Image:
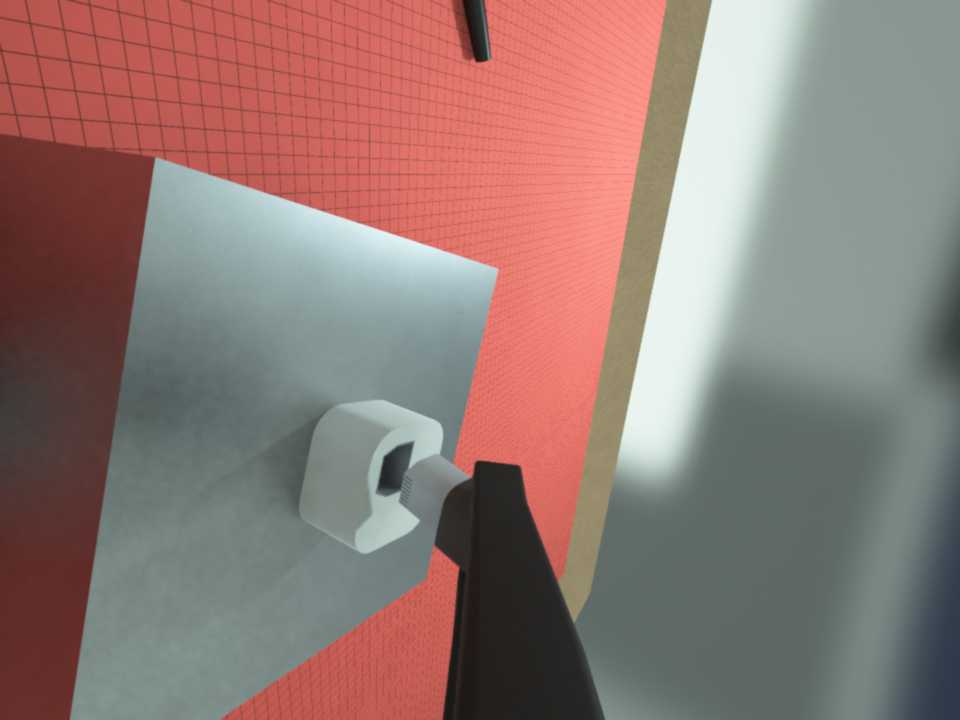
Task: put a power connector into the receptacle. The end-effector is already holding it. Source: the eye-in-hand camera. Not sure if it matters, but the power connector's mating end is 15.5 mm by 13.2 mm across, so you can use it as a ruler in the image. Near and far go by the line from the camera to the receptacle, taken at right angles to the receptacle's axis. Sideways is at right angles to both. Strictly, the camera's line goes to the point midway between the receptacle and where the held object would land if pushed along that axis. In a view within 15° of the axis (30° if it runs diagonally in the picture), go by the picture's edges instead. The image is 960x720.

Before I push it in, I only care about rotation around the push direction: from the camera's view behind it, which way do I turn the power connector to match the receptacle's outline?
Clockwise
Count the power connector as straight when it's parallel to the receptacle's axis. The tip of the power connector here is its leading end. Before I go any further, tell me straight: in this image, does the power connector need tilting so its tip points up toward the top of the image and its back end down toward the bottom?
No
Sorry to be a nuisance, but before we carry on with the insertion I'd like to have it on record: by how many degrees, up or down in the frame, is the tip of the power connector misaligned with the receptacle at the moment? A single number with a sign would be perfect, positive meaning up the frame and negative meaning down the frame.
+11°
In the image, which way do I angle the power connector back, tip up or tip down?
Tip down
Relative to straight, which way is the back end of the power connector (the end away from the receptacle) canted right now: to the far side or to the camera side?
Camera side
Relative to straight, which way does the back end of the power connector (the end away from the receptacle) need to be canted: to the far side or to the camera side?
Far side
